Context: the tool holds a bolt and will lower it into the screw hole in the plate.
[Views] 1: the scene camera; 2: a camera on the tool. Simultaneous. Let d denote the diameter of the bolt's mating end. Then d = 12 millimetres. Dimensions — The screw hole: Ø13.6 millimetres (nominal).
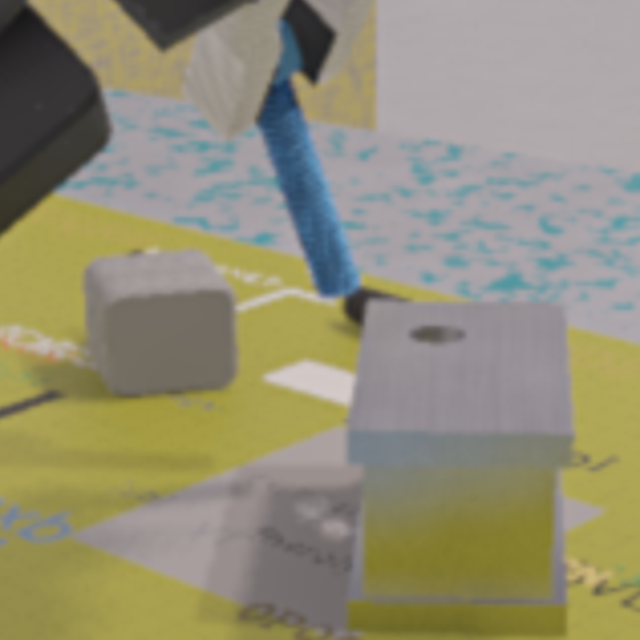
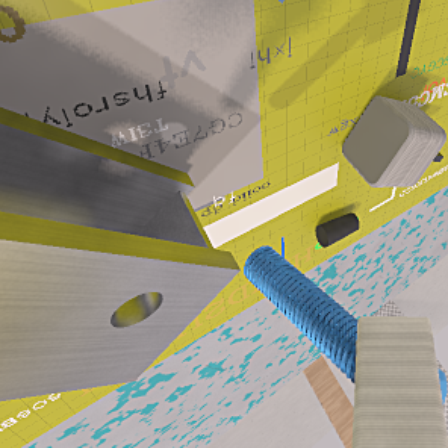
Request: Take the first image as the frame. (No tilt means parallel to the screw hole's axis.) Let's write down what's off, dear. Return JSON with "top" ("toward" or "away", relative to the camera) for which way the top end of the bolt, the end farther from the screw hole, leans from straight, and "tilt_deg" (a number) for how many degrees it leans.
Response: {"top": "toward", "tilt_deg": 7}
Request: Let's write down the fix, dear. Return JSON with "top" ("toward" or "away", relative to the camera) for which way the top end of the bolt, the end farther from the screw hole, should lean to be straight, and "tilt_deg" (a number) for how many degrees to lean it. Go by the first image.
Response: {"top": "away", "tilt_deg": 7}
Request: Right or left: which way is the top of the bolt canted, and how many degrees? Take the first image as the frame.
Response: Left, 17 degrees
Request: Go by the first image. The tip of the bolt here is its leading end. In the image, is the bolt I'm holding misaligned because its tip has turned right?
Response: Yes
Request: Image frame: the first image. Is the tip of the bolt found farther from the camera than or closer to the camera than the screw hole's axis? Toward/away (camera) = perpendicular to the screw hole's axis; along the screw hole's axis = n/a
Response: Farther
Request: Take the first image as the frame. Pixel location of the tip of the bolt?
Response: [339, 289]
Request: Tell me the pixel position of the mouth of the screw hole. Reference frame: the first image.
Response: [436, 334]
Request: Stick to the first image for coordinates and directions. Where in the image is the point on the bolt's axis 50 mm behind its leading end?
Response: [275, 106]
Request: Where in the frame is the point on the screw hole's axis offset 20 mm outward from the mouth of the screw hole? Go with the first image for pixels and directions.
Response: [437, 254]
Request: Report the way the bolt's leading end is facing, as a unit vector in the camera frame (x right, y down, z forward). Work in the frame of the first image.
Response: [0.30, 0.81, 0.50]
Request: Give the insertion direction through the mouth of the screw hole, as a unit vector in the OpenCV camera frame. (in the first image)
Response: [0.00, 0.90, 0.43]
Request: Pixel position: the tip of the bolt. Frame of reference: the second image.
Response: [258, 261]
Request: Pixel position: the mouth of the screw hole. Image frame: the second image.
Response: [137, 309]
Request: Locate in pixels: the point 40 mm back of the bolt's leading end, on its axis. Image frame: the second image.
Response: [341, 337]
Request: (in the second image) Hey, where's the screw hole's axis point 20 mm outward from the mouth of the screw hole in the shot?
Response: [160, 375]
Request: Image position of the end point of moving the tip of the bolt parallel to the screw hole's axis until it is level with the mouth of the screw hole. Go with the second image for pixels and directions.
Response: [254, 254]
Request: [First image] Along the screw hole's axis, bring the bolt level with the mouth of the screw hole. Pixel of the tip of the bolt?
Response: [339, 301]
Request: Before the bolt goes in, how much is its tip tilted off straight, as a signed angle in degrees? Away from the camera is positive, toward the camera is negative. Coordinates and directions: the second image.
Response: +15°
